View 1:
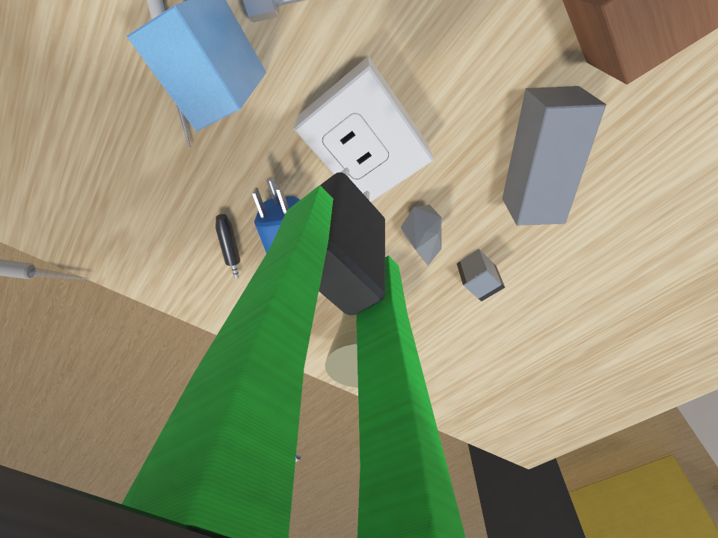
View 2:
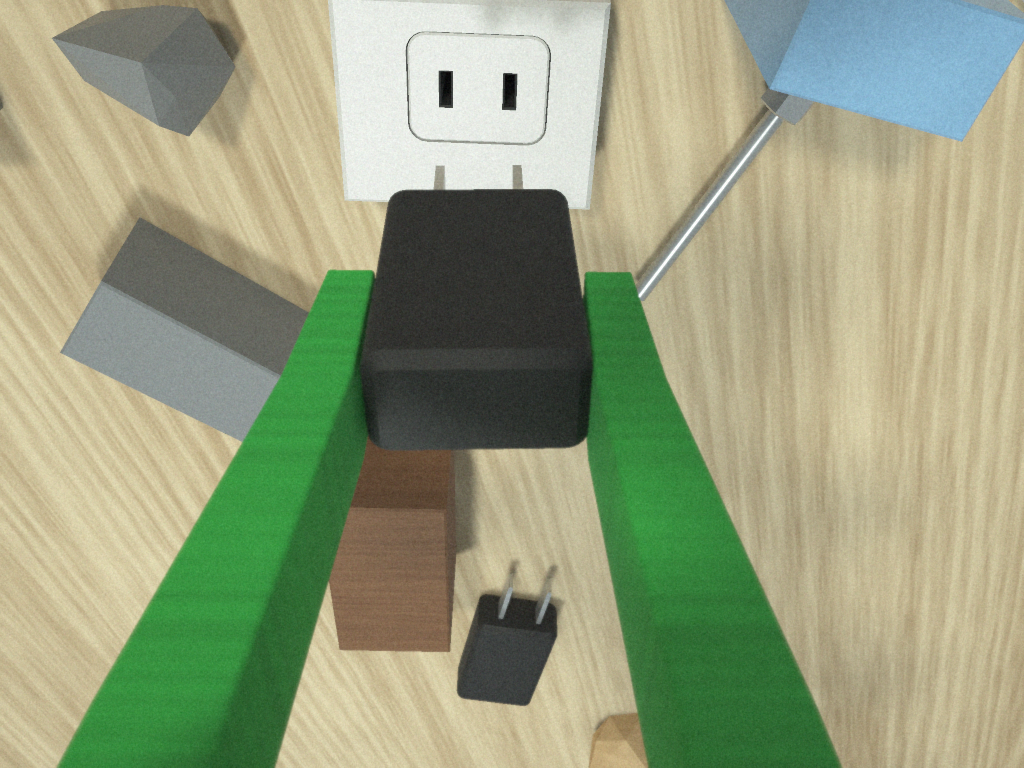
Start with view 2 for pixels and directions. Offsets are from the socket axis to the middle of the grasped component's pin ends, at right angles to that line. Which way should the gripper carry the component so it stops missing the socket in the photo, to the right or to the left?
It should carry it to the left.
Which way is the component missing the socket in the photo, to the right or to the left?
It's missing it to the right.
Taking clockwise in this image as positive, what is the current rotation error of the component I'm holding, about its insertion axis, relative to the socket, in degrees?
-2°
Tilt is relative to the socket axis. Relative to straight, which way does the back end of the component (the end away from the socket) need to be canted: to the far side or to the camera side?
Far side
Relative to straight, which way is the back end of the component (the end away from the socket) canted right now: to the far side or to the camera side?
Camera side
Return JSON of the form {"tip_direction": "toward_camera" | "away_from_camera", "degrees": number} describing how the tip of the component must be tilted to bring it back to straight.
{"tip_direction": "toward_camera", "degrees": 2}
